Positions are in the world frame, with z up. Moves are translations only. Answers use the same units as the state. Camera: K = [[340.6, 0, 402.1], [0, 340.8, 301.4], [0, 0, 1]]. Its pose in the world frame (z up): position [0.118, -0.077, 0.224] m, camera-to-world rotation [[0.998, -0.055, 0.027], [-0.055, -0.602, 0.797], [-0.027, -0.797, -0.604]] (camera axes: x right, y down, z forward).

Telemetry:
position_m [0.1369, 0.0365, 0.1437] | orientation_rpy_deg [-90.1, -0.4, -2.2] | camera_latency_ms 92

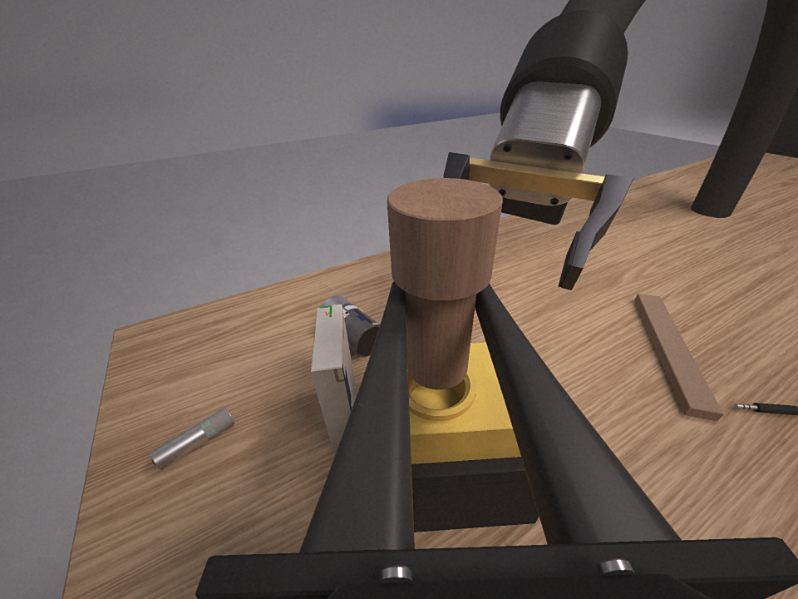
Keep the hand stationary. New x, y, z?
[0.1369, 0.0365, 0.1437]
